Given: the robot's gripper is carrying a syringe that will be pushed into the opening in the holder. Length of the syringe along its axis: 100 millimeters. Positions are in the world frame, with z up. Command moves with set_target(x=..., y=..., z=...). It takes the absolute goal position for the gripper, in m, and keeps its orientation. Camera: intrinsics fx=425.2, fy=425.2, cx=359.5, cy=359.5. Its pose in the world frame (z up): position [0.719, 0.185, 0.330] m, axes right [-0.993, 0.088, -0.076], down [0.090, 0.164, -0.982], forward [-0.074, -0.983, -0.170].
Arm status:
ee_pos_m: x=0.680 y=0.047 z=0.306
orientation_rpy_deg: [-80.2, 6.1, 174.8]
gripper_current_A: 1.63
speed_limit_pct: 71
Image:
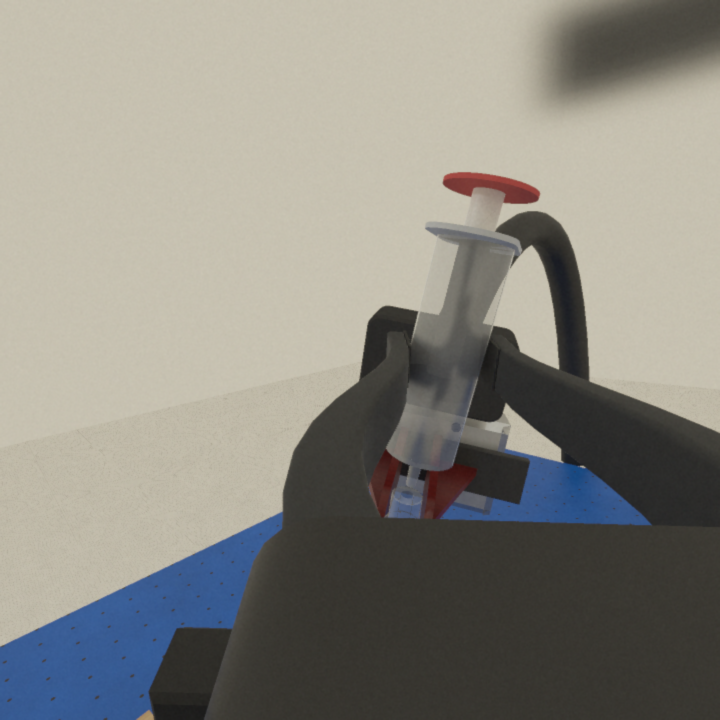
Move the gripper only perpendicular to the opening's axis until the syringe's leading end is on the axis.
set_target(x=0.681, y=0.050, z=0.306)
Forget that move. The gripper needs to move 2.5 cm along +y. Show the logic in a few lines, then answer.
Now at x=0.680 y=0.047 z=0.306
Move by x=0.000 y=0.025 z=0.000
x: 0.680 + 0.000 = 0.680
y: 0.047 + 0.025 = 0.072
z: 0.306 + 0.000 = 0.306
Answer: set_target(x=0.680, y=0.072, z=0.306)
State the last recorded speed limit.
71%
